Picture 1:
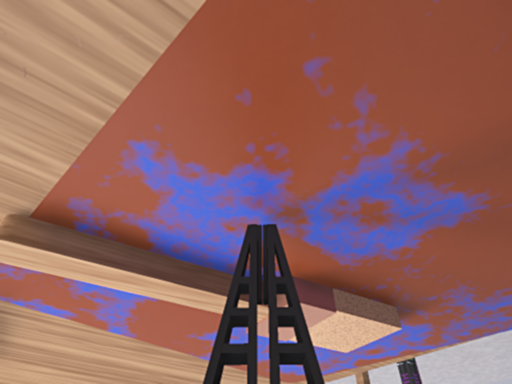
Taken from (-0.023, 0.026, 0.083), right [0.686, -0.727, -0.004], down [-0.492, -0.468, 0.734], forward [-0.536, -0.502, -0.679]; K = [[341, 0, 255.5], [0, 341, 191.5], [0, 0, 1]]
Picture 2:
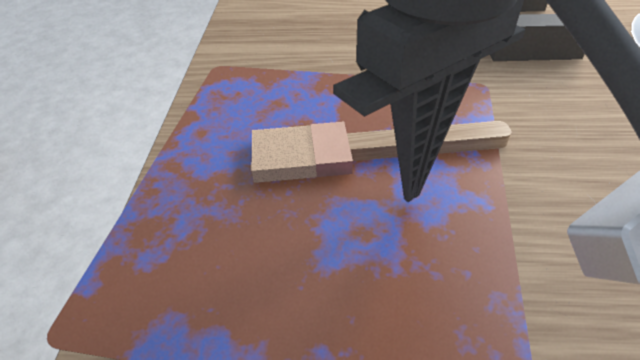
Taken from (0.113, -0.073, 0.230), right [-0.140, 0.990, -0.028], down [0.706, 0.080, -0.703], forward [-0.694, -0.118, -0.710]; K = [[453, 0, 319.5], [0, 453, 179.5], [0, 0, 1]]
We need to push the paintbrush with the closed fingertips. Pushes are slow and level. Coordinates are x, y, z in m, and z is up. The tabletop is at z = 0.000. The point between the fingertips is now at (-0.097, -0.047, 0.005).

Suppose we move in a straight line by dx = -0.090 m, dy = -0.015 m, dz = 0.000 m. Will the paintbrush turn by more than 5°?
Yes.

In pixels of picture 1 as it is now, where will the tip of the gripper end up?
(166, 311)
